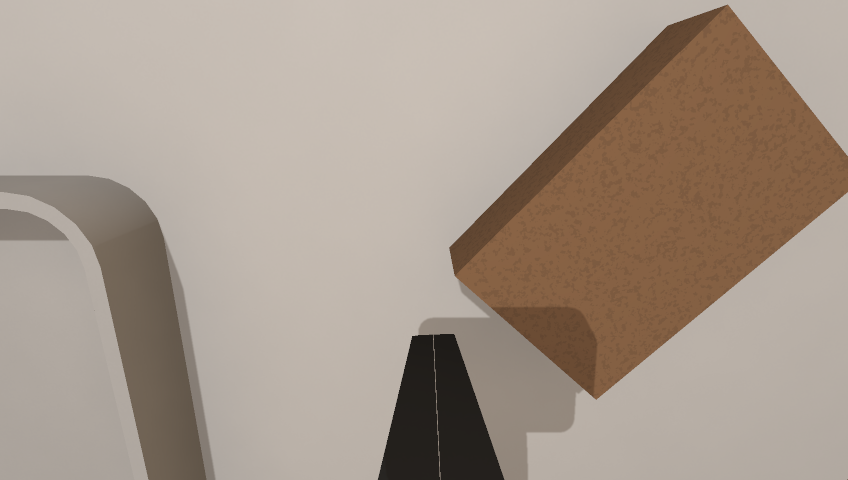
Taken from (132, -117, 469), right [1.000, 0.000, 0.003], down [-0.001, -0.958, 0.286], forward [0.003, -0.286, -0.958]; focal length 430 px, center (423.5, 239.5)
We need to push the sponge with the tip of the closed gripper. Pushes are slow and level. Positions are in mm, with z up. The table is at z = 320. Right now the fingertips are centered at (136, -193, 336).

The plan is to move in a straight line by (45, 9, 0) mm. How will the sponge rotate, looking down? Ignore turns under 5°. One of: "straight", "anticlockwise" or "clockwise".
anticlockwise
